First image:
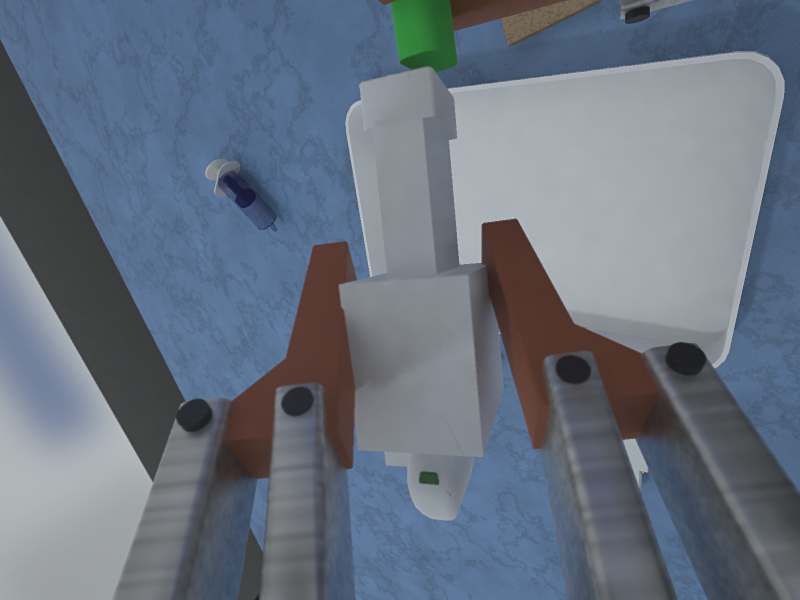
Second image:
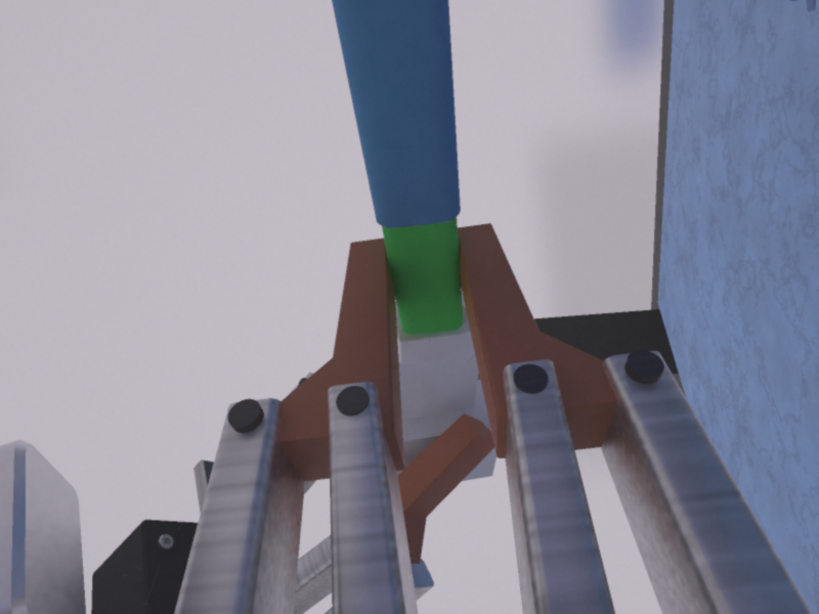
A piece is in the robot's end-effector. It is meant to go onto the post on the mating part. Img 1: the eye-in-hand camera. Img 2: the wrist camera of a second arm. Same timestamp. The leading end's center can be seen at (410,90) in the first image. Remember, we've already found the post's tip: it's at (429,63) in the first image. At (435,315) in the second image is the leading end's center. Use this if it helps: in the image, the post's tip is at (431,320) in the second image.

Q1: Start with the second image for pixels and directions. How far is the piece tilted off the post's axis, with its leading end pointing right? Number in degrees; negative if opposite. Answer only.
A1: 6

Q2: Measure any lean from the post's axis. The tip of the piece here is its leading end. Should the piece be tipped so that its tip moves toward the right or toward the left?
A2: Its tip should move toward the left.
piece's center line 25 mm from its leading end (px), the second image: (434,378)
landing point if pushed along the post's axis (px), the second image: (434,304)
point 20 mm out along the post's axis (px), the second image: (439,375)

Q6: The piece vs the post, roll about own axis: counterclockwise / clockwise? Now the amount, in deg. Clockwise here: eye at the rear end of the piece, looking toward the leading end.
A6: 9 deg clockwise

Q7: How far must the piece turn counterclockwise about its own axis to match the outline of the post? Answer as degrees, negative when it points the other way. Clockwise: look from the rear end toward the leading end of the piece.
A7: 9

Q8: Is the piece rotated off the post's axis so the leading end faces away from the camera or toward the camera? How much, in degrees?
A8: 1 deg toward

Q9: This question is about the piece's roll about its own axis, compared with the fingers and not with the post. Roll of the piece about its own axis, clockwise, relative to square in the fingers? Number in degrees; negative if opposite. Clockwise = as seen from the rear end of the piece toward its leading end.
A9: -16
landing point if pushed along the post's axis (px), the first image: (407,71)
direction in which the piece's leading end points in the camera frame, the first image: [-0.10, -0.99, -0.11]
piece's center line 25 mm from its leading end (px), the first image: (422,219)
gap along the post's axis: 3 mm

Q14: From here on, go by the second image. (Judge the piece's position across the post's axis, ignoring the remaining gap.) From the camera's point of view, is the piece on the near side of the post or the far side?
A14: The far side.

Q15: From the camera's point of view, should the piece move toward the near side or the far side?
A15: Toward the near side.
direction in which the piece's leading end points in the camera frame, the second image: [-0.03, -0.72, -0.70]
